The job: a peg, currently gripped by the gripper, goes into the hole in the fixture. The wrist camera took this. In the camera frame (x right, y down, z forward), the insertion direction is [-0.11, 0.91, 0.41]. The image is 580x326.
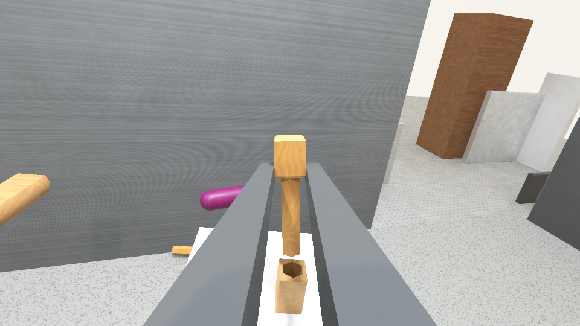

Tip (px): [291, 252]
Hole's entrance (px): [292, 269]
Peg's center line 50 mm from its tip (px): [289, 137]
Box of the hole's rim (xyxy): [283, 261, 302, 277]
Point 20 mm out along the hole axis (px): [298, 231]
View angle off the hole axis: 47.1°
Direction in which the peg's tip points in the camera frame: [0.02, 0.98, 0.21]
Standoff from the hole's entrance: 5.5 mm
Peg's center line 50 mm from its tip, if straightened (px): [306, 145]
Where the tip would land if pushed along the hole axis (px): [290, 262]
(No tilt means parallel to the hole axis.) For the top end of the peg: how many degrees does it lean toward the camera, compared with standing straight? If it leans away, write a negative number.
-11.3°
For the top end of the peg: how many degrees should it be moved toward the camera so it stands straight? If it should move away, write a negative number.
+11.3°
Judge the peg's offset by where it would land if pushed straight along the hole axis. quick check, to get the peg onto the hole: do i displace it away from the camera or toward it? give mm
toward the camera, 4.0 mm
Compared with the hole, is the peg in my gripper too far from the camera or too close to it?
It's too far from the camera.
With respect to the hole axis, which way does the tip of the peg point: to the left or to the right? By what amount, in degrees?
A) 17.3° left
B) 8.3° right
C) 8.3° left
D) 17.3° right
B
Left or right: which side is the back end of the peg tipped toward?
Left
